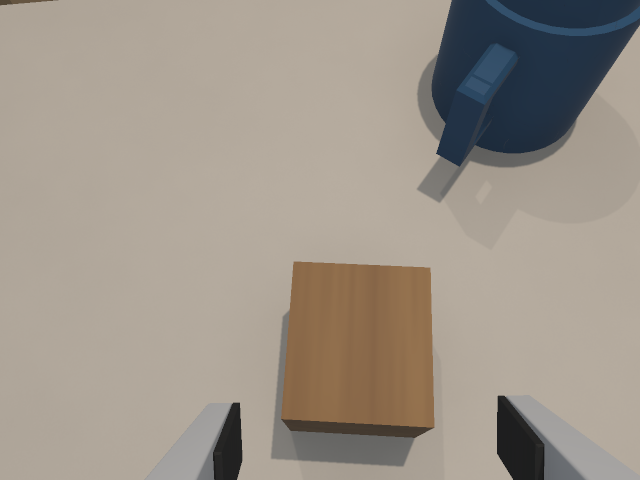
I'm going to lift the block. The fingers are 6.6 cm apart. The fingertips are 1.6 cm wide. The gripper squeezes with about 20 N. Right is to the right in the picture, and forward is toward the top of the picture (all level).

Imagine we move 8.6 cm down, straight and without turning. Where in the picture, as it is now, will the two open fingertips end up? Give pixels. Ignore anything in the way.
(273, 448) and (438, 444)

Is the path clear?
No.

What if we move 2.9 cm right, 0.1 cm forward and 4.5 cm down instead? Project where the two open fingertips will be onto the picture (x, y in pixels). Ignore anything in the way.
(347, 438) and (546, 433)

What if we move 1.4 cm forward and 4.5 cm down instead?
(263, 399) and (456, 394)

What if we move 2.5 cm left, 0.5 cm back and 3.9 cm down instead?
(181, 458) and (387, 453)

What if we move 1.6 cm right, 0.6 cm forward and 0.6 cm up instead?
(301, 403) and (562, 396)
